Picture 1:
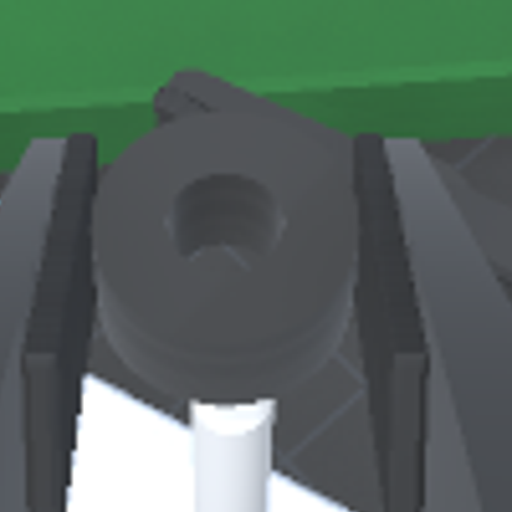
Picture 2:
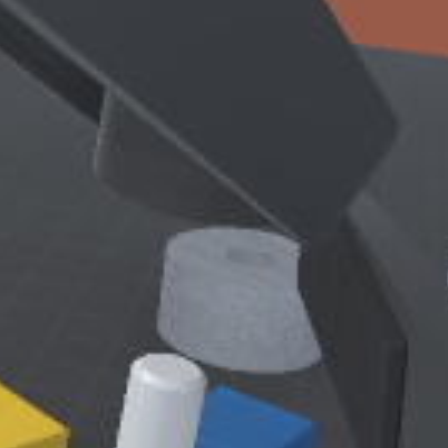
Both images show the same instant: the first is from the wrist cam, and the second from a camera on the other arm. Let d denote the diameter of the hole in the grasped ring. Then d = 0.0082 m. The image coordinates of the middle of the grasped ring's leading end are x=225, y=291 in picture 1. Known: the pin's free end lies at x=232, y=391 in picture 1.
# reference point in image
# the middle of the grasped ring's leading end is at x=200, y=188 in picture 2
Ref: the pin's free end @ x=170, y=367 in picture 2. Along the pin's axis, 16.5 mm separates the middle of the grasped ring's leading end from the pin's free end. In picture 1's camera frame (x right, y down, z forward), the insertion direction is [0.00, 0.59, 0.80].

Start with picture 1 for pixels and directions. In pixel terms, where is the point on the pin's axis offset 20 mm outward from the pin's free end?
x=233, y=268
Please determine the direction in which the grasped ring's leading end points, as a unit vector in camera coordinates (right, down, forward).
[0.00, 0.59, 0.80]
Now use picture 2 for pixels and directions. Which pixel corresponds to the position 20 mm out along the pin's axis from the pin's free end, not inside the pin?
x=212, y=152
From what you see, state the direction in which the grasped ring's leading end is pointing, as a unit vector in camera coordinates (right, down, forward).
[-0.16, 0.95, 0.26]
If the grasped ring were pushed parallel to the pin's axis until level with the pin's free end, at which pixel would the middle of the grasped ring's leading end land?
x=166, y=364
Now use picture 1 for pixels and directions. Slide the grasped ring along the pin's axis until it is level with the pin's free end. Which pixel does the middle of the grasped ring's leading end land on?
x=225, y=391
